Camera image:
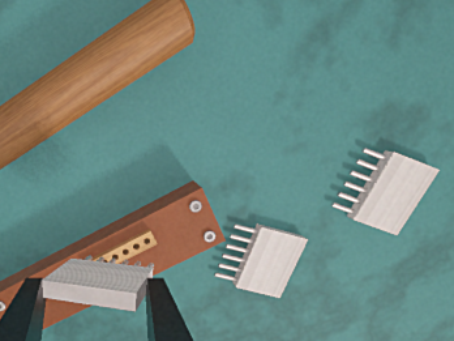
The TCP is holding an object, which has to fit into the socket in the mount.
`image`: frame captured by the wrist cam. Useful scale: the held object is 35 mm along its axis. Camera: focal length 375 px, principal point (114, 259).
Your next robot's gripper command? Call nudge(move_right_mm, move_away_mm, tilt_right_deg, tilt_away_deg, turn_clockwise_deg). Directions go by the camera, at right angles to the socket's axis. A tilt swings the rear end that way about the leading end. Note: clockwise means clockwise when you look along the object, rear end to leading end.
nudge(0.3, 1.7, 19, 5, -28)

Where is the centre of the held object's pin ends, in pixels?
(120, 261)

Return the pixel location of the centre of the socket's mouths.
(120, 254)

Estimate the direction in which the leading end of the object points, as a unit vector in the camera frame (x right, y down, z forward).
[0.31, -0.31, 0.90]

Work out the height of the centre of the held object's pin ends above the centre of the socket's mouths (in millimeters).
11.2 mm

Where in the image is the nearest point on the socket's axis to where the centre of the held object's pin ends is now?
(121, 265)

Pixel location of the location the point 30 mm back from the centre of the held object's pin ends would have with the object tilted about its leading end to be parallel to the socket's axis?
(122, 296)

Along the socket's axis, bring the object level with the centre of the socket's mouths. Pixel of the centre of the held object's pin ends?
(119, 251)
